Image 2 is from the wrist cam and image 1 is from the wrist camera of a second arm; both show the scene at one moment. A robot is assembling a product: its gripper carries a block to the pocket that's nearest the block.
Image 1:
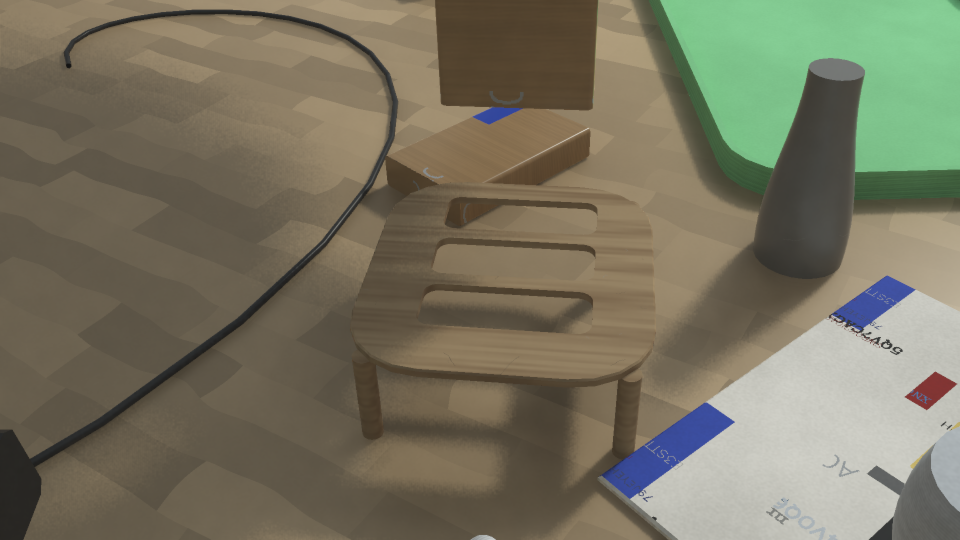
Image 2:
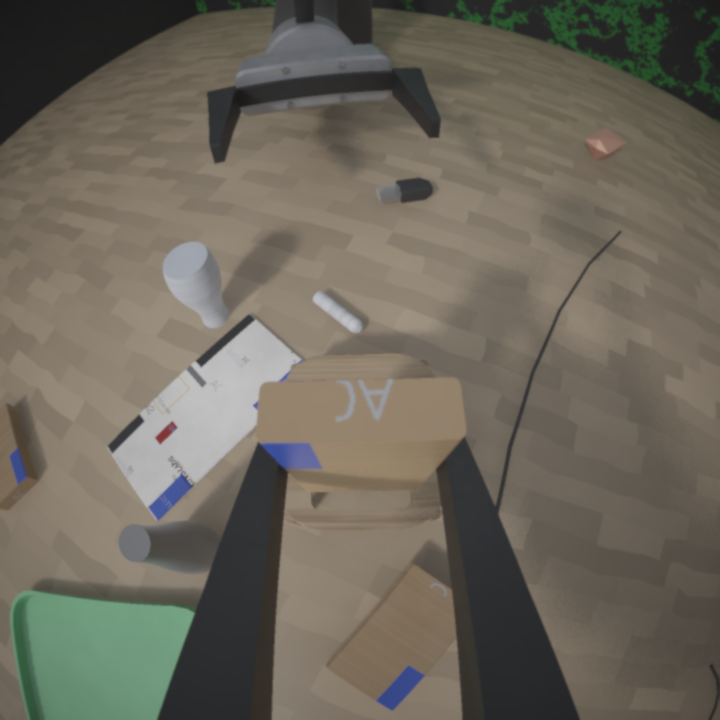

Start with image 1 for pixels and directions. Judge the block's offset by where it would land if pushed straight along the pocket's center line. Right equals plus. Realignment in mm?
0.8 mm
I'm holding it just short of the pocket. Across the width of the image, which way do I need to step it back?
To the right.
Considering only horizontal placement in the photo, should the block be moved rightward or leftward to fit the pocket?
It should be moved rightward.
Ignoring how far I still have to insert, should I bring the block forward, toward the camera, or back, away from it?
I should bring it back.
